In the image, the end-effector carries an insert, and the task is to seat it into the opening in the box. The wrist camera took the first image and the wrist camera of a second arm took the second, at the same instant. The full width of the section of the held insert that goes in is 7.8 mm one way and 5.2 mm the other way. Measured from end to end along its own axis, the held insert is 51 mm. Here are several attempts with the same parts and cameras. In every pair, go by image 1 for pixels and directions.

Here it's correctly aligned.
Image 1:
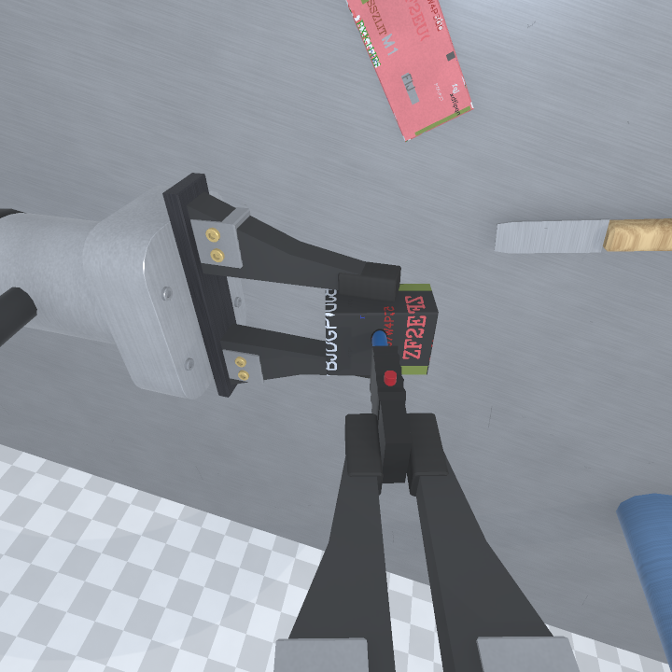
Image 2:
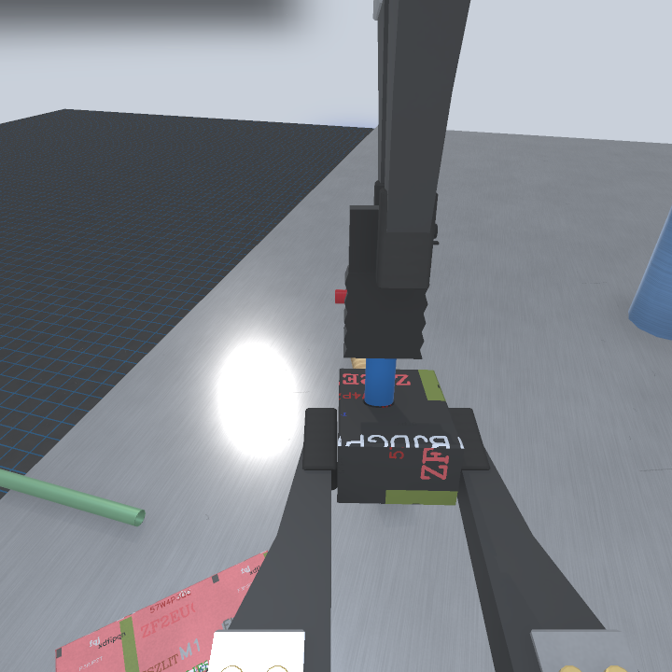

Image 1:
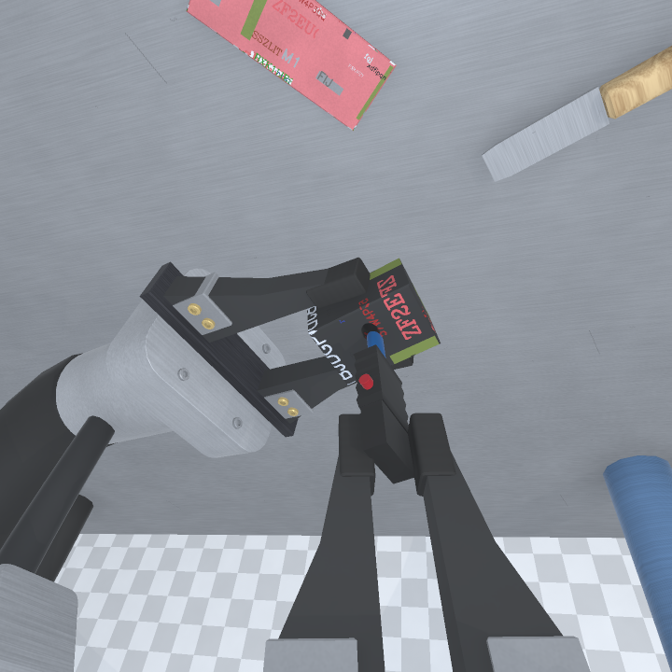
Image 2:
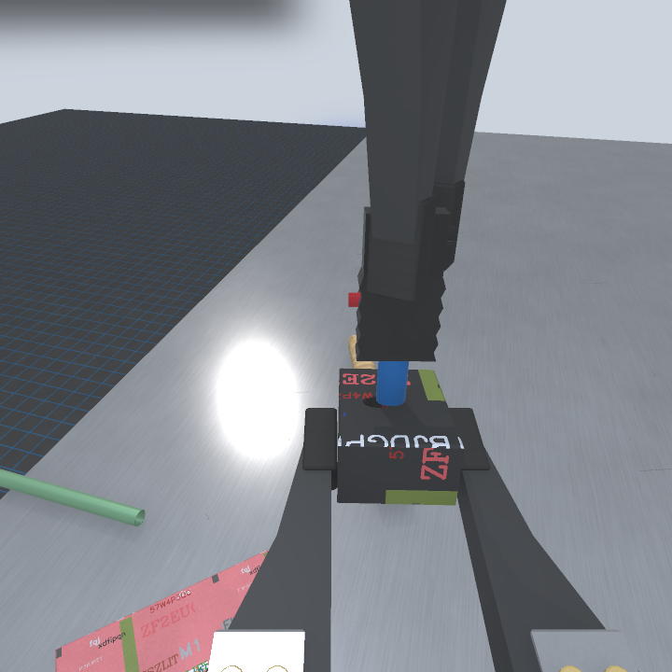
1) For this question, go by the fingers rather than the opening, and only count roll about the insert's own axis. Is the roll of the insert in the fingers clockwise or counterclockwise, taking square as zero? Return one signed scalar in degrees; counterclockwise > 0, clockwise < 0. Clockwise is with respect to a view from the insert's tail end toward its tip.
30
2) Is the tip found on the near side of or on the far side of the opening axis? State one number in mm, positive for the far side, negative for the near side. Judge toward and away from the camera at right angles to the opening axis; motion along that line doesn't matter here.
3.0
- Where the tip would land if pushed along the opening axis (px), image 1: (374, 338)
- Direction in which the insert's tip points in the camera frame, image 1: [-0.01, -0.64, 0.77]

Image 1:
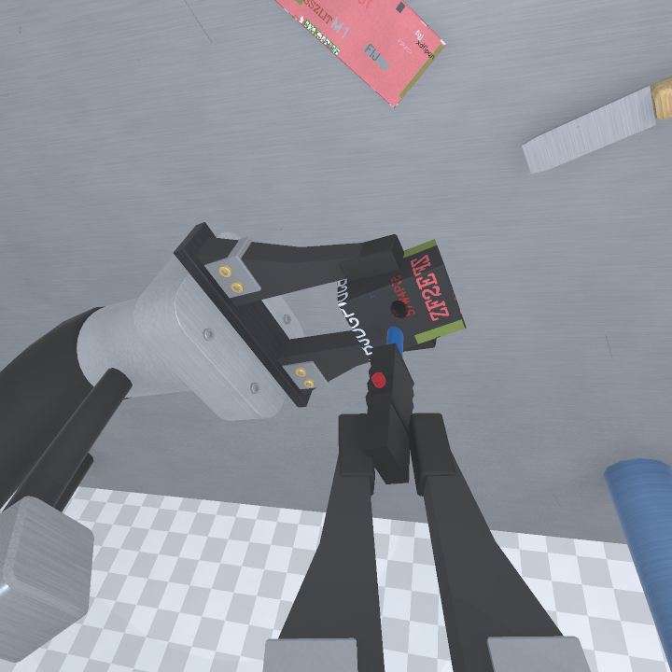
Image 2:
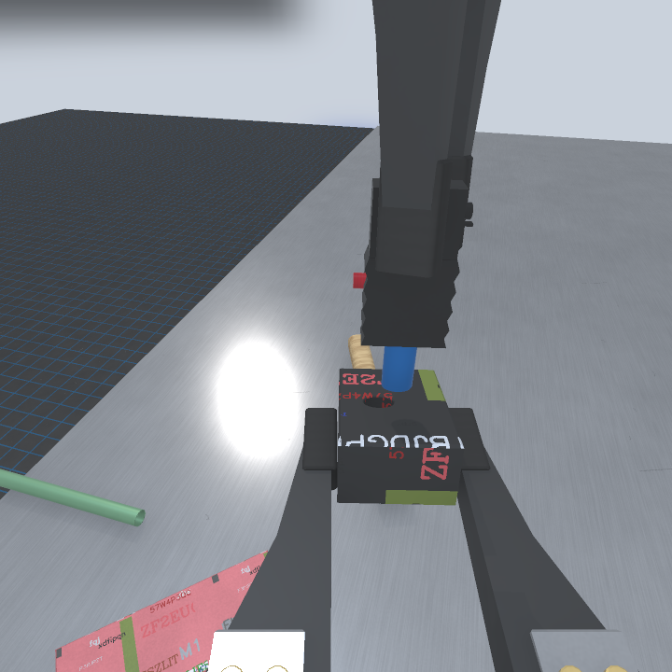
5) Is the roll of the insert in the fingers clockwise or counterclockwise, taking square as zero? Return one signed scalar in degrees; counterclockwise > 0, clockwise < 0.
23
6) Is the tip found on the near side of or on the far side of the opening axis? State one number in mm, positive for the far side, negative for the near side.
4.5
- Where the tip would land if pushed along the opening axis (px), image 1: (393, 321)
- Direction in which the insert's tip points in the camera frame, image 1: [0.15, -0.69, 0.71]

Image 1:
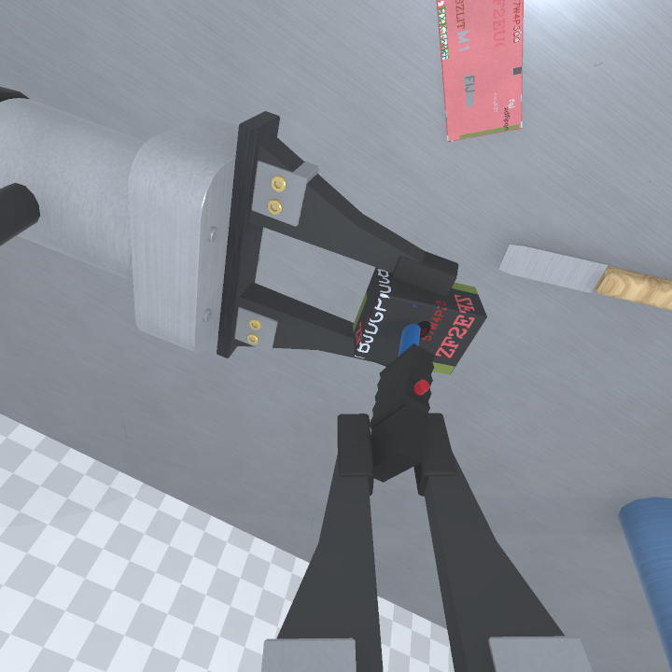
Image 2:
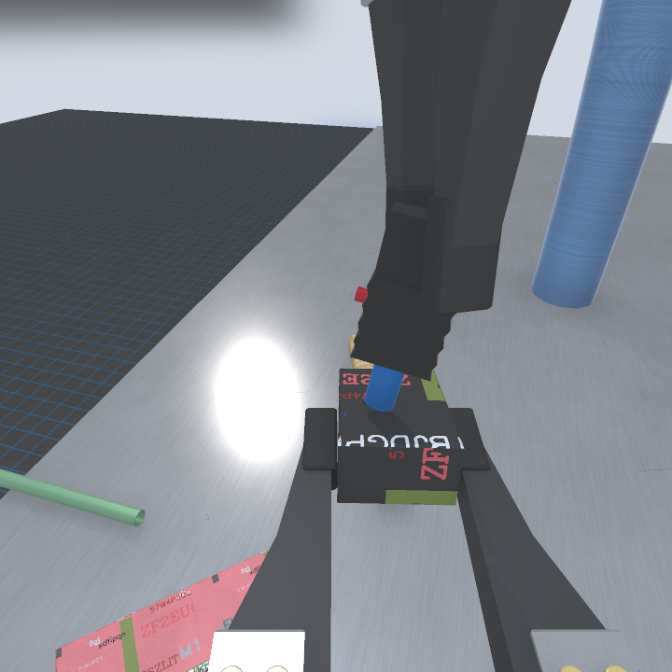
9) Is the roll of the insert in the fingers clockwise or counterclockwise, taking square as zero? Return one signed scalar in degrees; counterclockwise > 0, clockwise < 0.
-28
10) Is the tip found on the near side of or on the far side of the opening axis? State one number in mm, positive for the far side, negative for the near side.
-2.7
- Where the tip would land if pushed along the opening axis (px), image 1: (410, 326)
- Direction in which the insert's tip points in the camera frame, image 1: [0.22, -0.73, 0.65]
